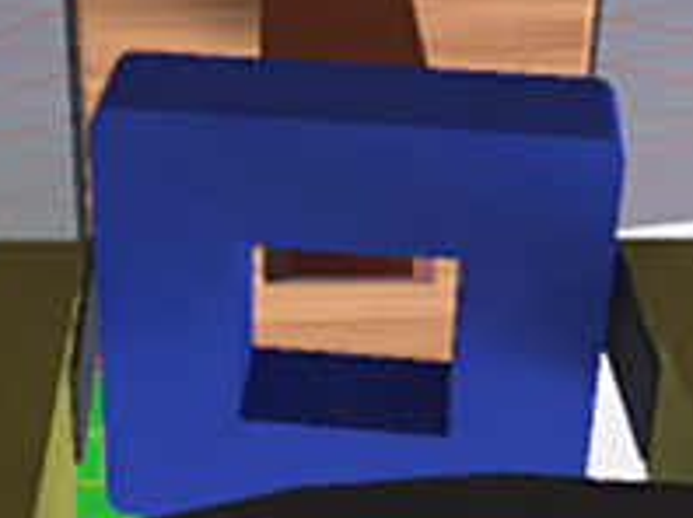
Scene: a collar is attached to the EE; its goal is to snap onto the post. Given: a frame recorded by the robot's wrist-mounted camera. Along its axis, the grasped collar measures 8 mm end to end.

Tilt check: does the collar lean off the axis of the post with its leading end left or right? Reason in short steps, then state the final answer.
Leading end at (354, 270)
10 mm back along its center line: (343, 357)
If it were straight, that would be at (364, 357)
The difference has a component of 20.5 px left
At about 15.31 px/mm, that's 20.5 / 15.31 = 1.3 mm
Its back end leans asin(1.3 / 10) = 7° that way, so its leading end points right
Final answer: right
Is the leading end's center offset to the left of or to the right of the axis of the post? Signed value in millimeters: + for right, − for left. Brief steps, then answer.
Leading end at (354, 270), post at (353, 226)
Gap along the axis ≈ 5.7 mm
Pushed straight on, it lands at (349, 226)
Its miss has a component of 3.9 px left
Scale that way ≈ 13.53 px/mm
Offset = 3.9 / 13.53 = 0.3 mm
Final answer: -0.3
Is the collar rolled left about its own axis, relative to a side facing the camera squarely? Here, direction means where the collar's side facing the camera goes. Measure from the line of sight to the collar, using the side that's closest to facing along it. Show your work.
Across its leading end, its midline runs from (122, 254) to (594, 288)
Square to the camera, that would run from (122, 239) to (591, 303)
So it's rolled about 4° left
Final answer: yes
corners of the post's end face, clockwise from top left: (291, 173), (418, 172), (412, 278), (290, 278)
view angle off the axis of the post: 33°
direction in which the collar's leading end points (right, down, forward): [0.12, -0.45, 0.88]
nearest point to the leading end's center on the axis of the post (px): (358, 270)
